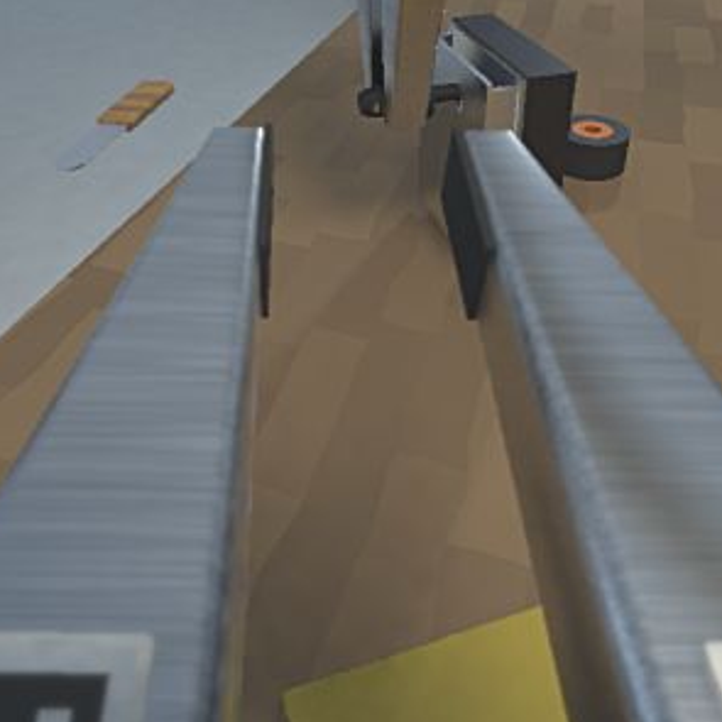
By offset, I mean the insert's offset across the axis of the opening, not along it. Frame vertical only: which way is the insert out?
Toward the top
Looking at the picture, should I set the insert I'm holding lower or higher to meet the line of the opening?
lower
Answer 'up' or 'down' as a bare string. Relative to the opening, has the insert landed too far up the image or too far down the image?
up
